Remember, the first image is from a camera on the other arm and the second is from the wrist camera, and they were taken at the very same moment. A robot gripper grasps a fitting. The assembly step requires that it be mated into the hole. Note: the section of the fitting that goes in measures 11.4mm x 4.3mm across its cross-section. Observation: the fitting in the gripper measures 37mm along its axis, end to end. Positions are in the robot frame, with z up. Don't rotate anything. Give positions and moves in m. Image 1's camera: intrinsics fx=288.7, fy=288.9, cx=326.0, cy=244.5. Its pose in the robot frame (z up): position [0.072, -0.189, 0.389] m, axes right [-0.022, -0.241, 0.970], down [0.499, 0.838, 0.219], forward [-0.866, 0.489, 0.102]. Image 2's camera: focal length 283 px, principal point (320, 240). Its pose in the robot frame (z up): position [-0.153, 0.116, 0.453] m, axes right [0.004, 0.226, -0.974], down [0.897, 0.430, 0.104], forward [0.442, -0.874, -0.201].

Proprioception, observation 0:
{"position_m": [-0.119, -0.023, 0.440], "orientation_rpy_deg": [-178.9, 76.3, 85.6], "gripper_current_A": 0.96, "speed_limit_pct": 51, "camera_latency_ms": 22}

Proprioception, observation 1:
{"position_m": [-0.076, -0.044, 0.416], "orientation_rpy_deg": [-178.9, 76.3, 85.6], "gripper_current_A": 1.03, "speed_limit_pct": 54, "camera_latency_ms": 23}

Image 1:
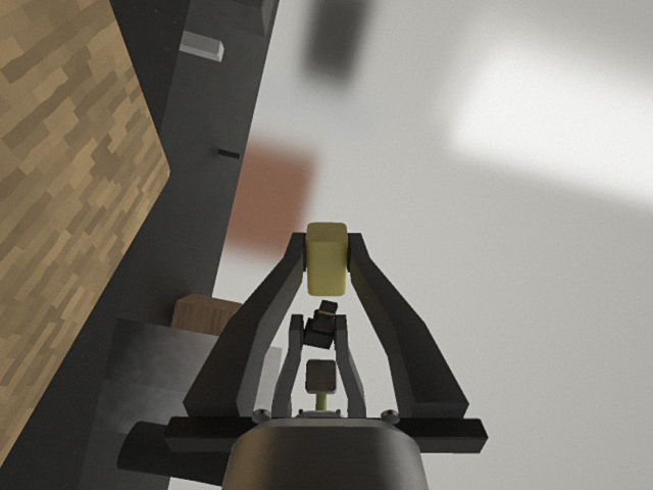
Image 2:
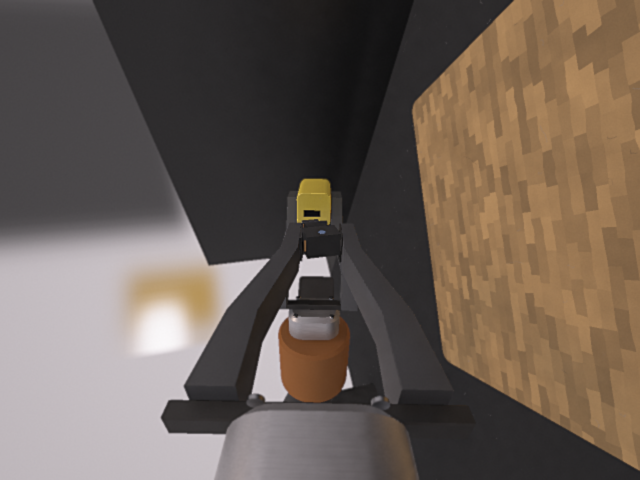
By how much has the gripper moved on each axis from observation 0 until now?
[0.043, -0.021, -0.024]
